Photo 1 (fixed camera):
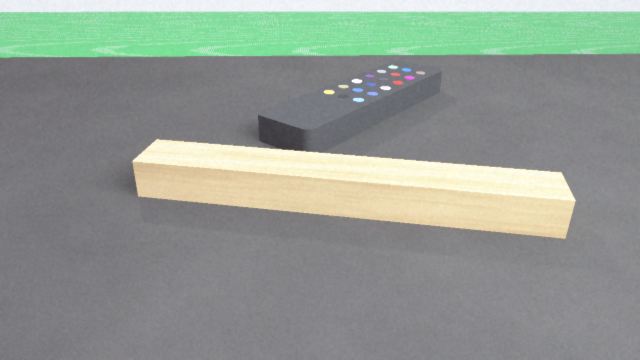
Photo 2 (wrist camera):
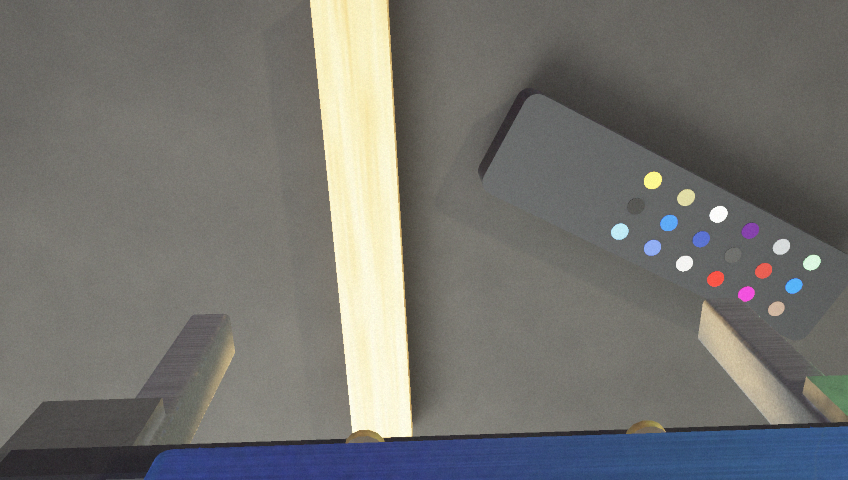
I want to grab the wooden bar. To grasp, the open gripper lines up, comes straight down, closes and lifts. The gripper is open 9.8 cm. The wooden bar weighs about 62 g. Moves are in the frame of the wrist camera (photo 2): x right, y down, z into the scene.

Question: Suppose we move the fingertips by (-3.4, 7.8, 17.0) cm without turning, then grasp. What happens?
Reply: It's held firmly, and lifts cleanly.

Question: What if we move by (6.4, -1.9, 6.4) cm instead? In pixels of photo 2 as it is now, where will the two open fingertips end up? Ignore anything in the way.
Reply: (501, 241) and (814, 231)

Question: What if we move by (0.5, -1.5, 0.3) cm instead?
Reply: (260, 262) and (714, 249)
